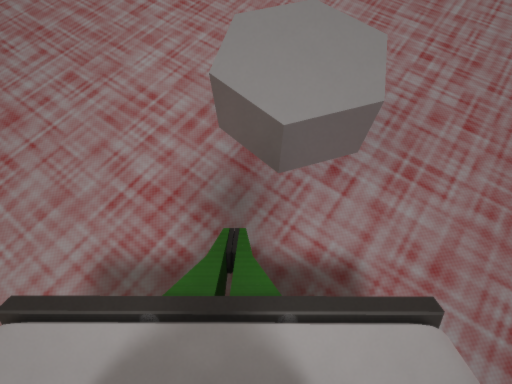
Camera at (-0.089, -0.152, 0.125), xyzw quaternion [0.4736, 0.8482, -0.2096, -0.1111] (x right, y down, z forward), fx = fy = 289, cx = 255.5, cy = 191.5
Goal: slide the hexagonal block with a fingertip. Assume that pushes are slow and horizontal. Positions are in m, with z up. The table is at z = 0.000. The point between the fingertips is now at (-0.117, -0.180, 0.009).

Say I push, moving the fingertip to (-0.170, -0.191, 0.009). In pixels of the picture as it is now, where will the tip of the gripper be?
(277, 140)

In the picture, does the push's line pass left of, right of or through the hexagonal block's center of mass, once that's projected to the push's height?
Through it

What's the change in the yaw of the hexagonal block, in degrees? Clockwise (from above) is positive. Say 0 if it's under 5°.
0
